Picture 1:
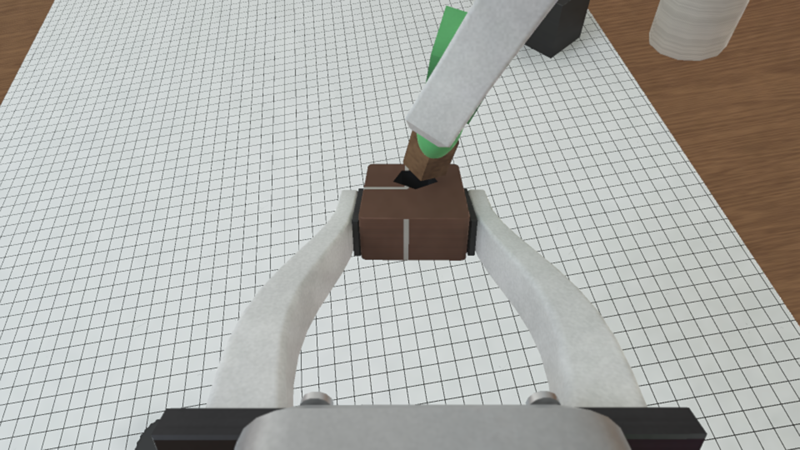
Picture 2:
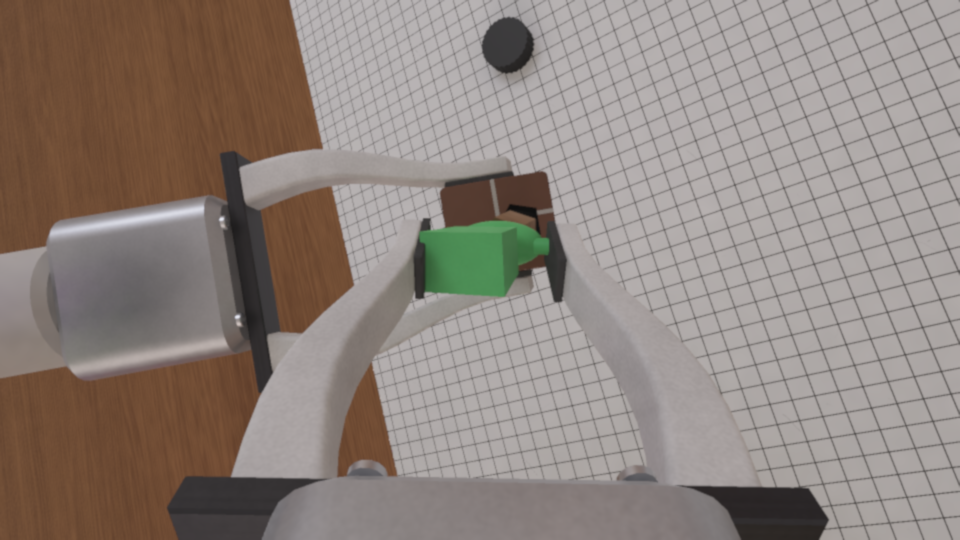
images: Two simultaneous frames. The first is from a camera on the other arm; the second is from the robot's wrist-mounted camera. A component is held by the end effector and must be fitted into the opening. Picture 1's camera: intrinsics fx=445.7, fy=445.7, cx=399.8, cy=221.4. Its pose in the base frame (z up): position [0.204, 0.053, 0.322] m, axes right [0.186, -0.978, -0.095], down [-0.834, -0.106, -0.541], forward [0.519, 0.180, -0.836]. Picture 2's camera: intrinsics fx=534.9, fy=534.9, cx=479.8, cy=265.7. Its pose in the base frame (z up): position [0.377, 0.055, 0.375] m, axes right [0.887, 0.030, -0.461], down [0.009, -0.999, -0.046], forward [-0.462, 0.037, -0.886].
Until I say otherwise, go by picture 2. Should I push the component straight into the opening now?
No. Swing the component's tail end 20.2 degrees right and 15.4 degrees up in the image, pivoting on its leading end. Roll it 9.4 degrees counterclockwise, as seen from its tail end. Shift the component 1 mm right and 3 mm up in the image. Then guide it straight in.
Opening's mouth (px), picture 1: (415, 178)
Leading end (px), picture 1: (424, 164)
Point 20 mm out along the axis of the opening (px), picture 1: (416, 124)
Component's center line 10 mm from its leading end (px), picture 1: (432, 144)
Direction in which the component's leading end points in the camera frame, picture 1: [-0.19, 0.56, 0.81]
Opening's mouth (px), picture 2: (520, 224)
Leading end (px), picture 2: (518, 231)
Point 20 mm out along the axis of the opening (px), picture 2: (522, 217)
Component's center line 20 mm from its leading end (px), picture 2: (498, 242)
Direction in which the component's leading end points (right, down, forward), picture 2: [0.38, -0.23, 0.90]
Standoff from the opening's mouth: 6 mm
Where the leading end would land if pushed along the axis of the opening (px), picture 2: (517, 233)
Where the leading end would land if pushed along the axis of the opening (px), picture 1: (424, 180)
